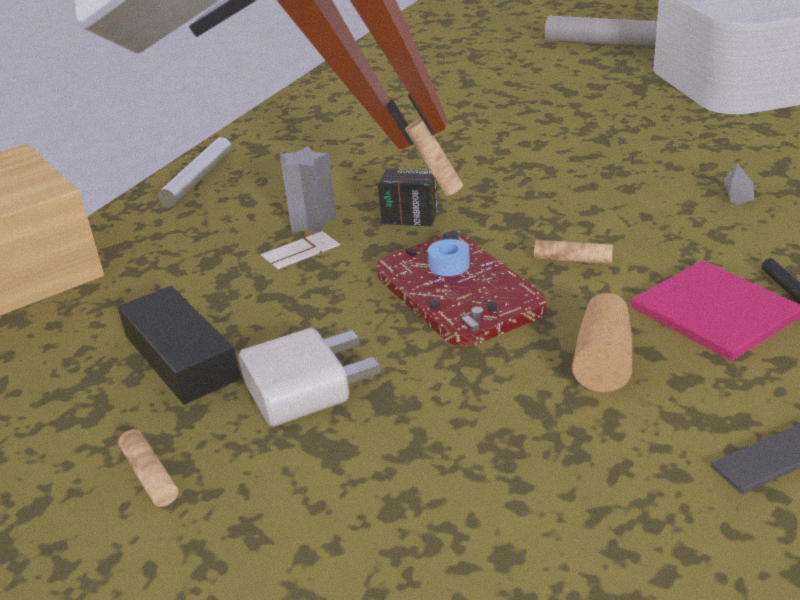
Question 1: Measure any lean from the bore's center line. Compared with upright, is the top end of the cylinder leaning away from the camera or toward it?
away
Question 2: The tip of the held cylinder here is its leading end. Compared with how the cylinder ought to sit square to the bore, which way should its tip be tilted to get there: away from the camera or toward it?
Away from the camera
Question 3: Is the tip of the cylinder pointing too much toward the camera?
Yes
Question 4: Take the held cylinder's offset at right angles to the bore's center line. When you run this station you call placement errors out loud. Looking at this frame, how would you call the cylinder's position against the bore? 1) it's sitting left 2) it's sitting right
2
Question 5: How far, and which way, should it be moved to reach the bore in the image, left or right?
4.0 mm left
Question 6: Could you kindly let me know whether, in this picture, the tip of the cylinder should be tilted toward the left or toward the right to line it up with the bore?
The tip should be tilted toward the left.
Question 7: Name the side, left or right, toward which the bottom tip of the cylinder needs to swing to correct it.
left
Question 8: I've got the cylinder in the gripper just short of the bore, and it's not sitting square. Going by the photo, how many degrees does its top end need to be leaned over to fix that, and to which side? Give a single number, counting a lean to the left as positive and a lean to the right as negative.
-27°
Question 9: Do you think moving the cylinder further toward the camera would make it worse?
No
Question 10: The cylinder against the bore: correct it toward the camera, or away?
toward the camera
